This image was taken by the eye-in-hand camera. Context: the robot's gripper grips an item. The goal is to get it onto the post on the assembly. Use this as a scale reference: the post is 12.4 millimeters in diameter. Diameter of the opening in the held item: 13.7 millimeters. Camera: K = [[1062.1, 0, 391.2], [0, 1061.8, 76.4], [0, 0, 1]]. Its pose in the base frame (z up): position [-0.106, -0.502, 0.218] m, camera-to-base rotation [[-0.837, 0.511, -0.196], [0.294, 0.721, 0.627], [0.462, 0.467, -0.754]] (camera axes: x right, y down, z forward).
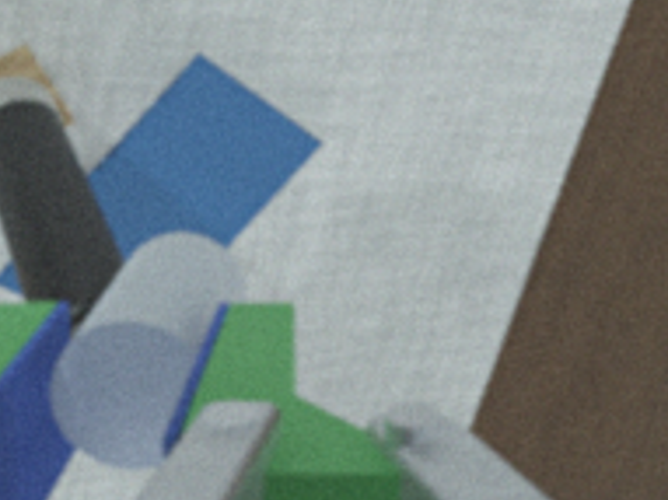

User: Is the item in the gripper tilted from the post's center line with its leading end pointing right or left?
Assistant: Right
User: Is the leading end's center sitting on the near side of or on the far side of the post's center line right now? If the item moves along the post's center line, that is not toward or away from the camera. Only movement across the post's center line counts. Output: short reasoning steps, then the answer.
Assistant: Leading end at (183, 293), post at (139, 445)
Gap along the axis ≈ 4.8 mm
Pushed straight on, it lands at (172, 271)
Its miss has a component of 141.8 px to the near side
Scale that way ≈ 4.85 px/mm
Offset = 141.8 / 4.85 = 29.2 mm
Answer: Near side
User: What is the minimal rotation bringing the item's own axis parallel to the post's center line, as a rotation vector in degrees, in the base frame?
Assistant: [-30, -17, 0]
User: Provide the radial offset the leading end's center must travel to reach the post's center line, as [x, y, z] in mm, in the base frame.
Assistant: [18.5, 26.5, 0.0]
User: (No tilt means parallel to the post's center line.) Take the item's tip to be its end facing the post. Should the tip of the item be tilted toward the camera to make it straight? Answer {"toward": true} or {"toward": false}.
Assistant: {"toward": true}
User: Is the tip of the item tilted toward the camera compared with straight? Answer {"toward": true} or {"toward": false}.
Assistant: {"toward": false}
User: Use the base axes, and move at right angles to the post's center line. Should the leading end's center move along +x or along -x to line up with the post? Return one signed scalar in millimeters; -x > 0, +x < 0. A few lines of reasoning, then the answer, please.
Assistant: Move right ≈ -13.8 mm, along [-0.99, 0.17, 0.00]
Move to the far side ≈ 29.2 mm, along [0.17, 0.99, 0.00]
x: -13.8 × -0.99 + 29.2 × 0.17 = 18.6 mm
Answer: -18.6
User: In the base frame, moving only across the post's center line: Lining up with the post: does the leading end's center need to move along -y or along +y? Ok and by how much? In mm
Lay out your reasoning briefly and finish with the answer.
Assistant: Move right ≈ -13.8 mm, along [-0.99, 0.17, 0.00]
Move to the far side ≈ 29.2 mm, along [0.17, 0.99, 0.00]
y: -13.8 × 0.17 + 29.2 × 0.99 = 26.6 mm
Answer: 26.6 mm +y
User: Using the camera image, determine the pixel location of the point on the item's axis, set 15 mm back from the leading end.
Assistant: (159, 339)
